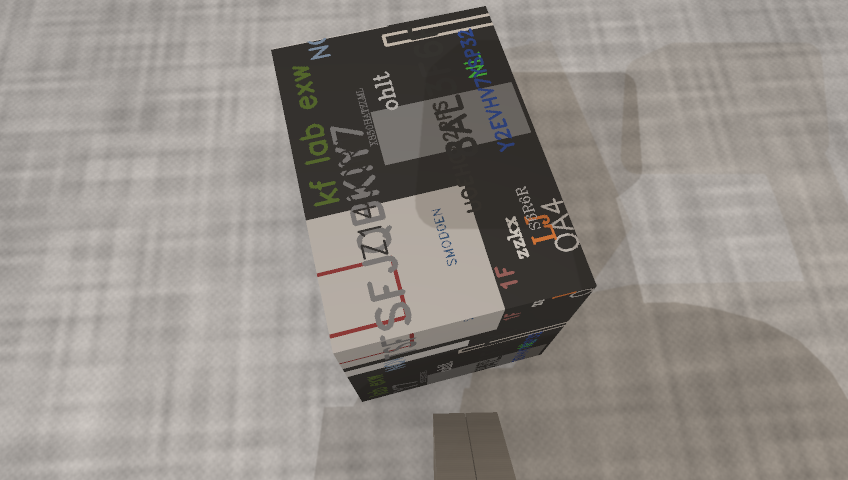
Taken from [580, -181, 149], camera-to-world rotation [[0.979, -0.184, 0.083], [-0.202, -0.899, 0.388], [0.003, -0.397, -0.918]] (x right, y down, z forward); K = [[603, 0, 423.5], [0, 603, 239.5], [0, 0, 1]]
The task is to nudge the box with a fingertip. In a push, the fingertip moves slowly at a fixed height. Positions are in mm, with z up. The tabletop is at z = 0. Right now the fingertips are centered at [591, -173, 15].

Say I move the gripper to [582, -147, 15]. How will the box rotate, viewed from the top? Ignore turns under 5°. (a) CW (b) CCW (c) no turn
a

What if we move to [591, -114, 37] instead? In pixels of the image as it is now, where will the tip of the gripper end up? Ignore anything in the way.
[408, 153]
